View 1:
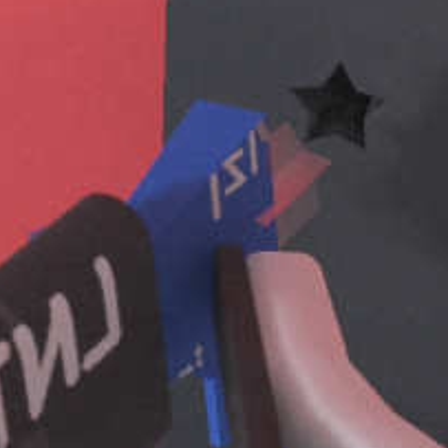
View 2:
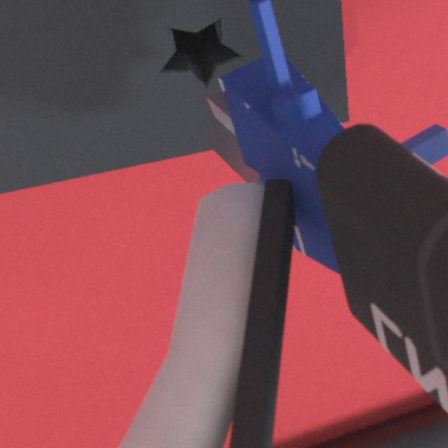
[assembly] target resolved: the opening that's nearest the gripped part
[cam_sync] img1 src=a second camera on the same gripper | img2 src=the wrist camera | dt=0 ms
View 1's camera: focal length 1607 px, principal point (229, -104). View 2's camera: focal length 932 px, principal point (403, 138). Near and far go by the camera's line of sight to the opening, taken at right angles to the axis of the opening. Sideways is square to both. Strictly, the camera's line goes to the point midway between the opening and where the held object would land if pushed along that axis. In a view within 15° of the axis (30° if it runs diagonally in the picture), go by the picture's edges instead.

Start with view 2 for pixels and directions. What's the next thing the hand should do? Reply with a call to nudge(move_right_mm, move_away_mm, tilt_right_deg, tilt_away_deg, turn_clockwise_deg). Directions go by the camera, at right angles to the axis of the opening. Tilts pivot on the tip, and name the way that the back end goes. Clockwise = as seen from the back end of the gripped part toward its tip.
nudge(-2.1, -0.1, -19, 5, 5)
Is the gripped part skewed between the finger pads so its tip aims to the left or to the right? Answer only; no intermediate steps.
Left
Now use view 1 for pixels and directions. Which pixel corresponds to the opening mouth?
(337, 110)
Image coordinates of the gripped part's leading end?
(291, 164)
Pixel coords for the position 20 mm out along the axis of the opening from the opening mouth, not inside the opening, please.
(298, 204)
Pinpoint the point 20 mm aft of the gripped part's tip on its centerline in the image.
(168, 279)
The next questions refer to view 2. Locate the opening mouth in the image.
(199, 53)
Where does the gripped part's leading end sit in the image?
(234, 111)
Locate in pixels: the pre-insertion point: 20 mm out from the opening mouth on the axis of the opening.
(226, 156)
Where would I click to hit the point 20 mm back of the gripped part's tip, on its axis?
(330, 196)
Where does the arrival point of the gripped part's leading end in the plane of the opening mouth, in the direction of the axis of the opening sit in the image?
(217, 49)
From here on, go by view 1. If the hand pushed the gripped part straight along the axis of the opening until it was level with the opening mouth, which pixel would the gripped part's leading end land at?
(316, 107)
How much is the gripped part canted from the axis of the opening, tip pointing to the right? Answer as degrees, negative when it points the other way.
16
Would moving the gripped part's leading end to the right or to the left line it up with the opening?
Right
